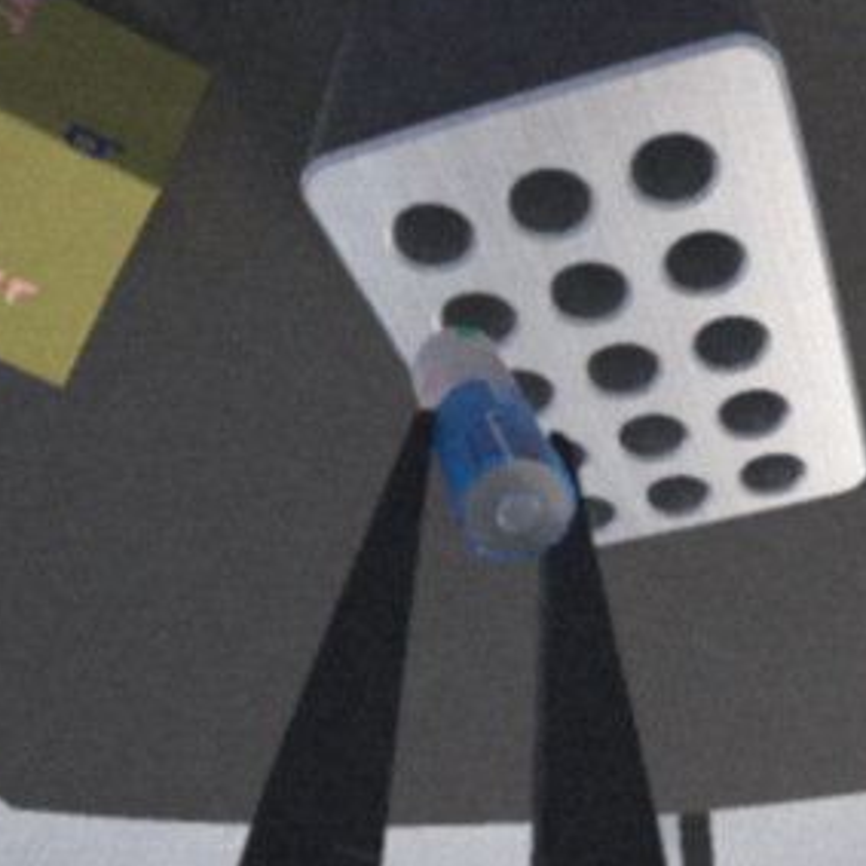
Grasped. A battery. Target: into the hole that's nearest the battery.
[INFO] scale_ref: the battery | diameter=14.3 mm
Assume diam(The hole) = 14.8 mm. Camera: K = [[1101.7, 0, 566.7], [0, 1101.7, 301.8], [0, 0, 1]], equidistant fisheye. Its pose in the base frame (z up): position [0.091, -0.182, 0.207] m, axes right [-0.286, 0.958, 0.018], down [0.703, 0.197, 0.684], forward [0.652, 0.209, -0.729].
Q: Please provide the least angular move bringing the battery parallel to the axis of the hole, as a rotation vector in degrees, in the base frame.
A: [5, 29, 0]

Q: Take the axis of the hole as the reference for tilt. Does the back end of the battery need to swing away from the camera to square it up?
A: Yes

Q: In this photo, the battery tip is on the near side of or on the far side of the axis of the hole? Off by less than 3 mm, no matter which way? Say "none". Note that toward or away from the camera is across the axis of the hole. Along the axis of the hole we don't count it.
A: none

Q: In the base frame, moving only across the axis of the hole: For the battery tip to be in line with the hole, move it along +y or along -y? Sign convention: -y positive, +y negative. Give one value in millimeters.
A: 6

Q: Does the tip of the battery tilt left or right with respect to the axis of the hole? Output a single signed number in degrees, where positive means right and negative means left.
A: -9

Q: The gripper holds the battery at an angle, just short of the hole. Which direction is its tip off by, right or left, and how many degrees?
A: Left, 9 degrees

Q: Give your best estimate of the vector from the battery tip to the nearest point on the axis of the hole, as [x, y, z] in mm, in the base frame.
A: [0.9, -6.3, 0.0]

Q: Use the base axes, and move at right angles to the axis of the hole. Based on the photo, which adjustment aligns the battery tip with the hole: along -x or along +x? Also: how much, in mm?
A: +x, 1 mm

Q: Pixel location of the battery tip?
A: (456, 368)

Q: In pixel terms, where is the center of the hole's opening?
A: (430, 238)

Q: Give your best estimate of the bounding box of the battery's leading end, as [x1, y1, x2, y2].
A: [412, 326, 500, 410]

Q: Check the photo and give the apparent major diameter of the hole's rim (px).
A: 82 px

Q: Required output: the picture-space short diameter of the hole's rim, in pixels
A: 63 px

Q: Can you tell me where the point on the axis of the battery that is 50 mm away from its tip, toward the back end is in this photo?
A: (517, 509)

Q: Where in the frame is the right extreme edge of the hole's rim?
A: (471, 242)

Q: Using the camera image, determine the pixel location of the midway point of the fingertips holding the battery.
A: (490, 431)

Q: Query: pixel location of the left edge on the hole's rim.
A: (390, 235)

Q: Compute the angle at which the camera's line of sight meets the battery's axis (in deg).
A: 21°

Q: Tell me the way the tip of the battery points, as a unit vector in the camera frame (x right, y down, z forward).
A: [-0.24, -0.27, 0.93]

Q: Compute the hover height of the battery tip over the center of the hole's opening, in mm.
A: 31 mm

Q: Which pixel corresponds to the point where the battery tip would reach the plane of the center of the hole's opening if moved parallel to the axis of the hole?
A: (465, 242)
